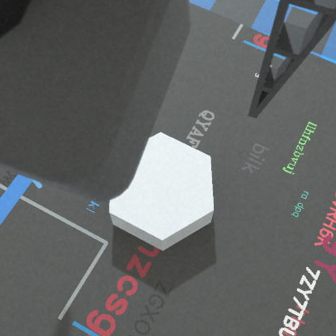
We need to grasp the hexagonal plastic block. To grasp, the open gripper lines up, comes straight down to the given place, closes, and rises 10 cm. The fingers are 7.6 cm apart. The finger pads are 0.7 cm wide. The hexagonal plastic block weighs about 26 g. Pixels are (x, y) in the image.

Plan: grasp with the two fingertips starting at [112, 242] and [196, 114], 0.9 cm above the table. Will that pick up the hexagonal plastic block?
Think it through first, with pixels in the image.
Way in: clear.
The fingers overlap it by 0.8 cm from their tips.
Width at the pads: 4.4 cm
Once gripped, the pads press on it head-on.
Weight: about 26 g
Center of mass: [161, 190], 0.6 cm horizontally from the middle of where it's gripped
The pads can hold that.
Answer: Yes
